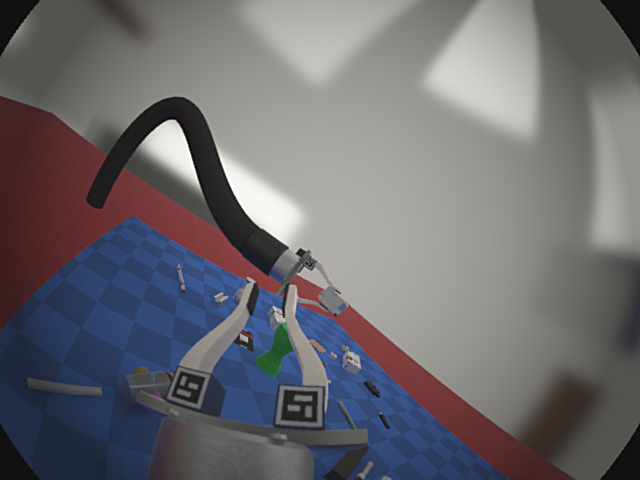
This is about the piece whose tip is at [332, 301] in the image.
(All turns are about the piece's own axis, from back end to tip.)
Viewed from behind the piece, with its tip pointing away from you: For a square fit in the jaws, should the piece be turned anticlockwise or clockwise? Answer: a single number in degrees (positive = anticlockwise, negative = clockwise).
-13
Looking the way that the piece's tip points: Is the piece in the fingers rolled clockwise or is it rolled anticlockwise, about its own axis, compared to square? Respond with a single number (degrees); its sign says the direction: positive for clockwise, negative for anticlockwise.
-13
